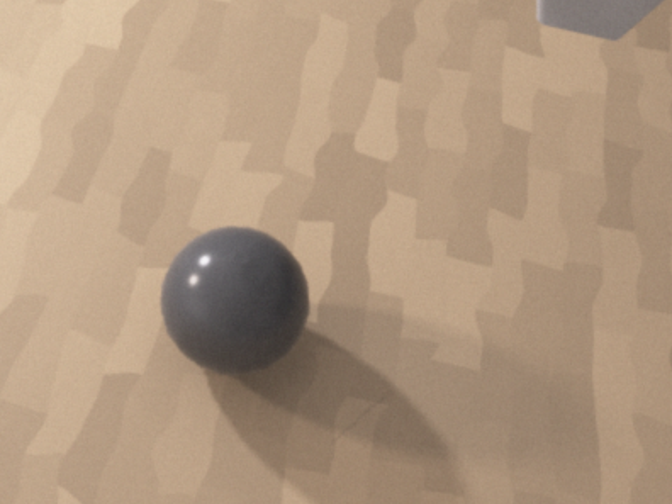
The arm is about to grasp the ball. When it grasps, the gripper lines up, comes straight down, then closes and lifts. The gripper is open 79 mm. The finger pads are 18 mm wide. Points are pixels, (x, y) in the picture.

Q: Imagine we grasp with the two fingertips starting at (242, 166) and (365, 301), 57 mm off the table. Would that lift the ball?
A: No
